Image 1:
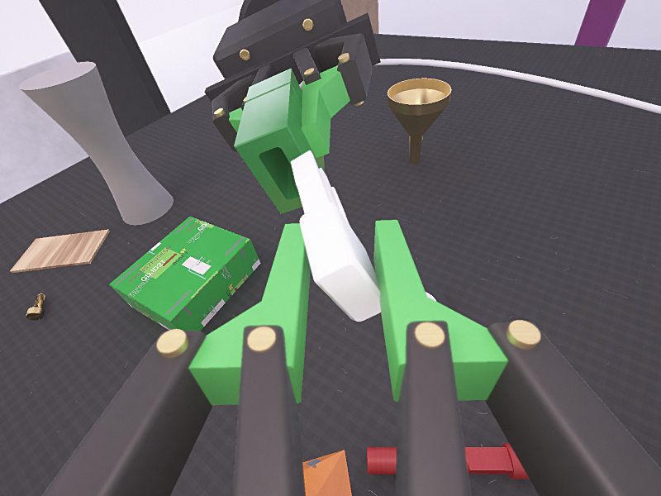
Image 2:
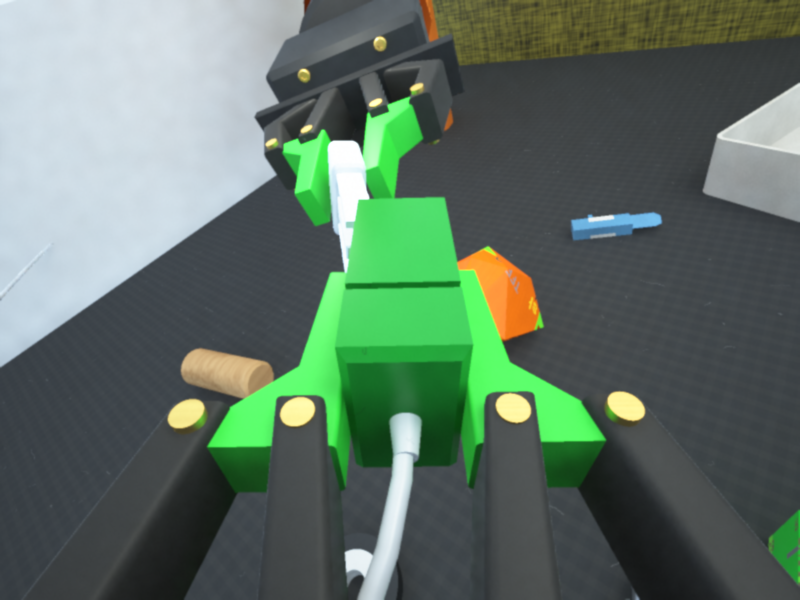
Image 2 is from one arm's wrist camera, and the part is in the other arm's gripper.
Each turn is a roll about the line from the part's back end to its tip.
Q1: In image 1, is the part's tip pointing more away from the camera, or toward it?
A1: Away
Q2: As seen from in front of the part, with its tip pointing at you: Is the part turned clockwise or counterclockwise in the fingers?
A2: Clockwise
